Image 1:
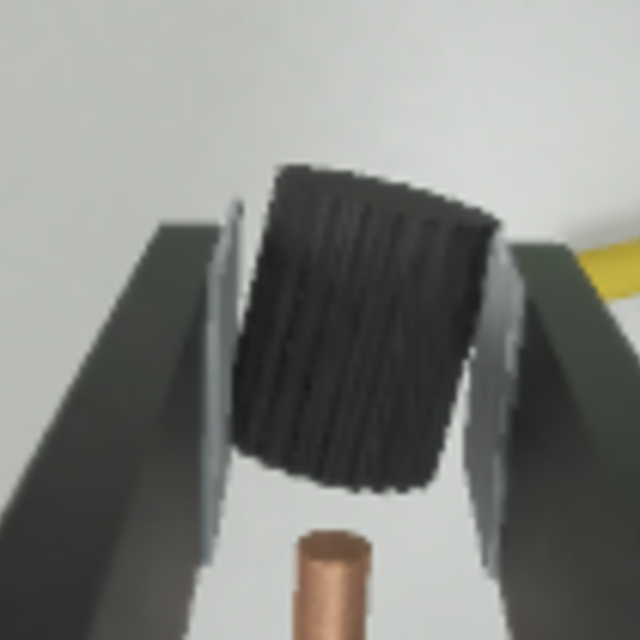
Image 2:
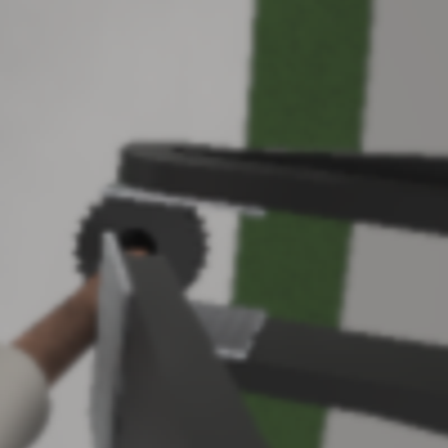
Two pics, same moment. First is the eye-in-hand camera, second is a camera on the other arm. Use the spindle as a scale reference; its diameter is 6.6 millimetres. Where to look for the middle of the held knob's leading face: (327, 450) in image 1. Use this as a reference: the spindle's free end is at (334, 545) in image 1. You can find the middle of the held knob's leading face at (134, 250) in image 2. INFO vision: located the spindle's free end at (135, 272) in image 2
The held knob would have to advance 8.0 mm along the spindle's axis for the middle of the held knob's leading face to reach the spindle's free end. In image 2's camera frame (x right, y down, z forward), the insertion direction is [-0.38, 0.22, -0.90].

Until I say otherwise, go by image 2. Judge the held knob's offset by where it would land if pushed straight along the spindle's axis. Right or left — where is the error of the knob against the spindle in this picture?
Left

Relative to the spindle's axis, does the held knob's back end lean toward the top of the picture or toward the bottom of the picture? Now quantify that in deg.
Down, 10.0°

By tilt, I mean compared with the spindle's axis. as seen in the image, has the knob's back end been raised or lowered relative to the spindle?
it's been lowered.

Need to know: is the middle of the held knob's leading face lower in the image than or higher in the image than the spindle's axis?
Higher

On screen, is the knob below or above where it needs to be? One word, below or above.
above
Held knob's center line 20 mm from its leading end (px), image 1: (382, 226)
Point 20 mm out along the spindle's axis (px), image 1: (347, 327)
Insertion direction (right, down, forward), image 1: [-0.05, 0.96, 0.28]
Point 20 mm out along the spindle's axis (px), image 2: (167, 243)
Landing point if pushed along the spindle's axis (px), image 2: (120, 262)
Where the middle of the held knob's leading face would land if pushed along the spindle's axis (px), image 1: (322, 533)

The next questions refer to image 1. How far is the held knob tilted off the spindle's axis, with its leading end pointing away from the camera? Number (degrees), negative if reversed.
-5.4

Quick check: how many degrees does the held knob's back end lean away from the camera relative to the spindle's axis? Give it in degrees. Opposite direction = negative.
5.4
